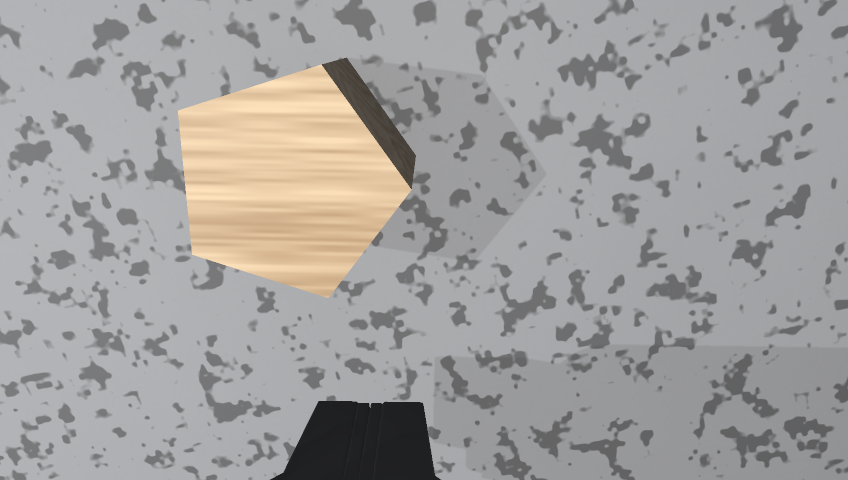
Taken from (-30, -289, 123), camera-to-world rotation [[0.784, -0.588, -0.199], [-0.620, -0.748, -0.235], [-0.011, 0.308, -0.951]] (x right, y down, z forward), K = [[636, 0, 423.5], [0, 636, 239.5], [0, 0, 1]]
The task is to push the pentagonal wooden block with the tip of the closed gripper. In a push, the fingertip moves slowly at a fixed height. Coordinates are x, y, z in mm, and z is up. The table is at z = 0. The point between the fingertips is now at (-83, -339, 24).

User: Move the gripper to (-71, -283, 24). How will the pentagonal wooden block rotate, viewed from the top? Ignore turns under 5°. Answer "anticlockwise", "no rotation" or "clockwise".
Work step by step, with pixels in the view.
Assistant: The push goes from (371, 452) to (206, 173).
In the view, it goes mostly up.
The center of mass is at (304, 168). Projected to the push's height, it's at (292, 180).
The push's line passes left of the center of mass.
Pushing up, left of the center of mass, turns it clockwise.
Answer: clockwise

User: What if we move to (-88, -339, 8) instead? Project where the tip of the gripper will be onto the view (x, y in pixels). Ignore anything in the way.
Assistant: (359, 416)

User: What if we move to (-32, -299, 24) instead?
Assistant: (461, 101)

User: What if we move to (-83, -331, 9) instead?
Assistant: (352, 379)

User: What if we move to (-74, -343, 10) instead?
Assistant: (427, 397)
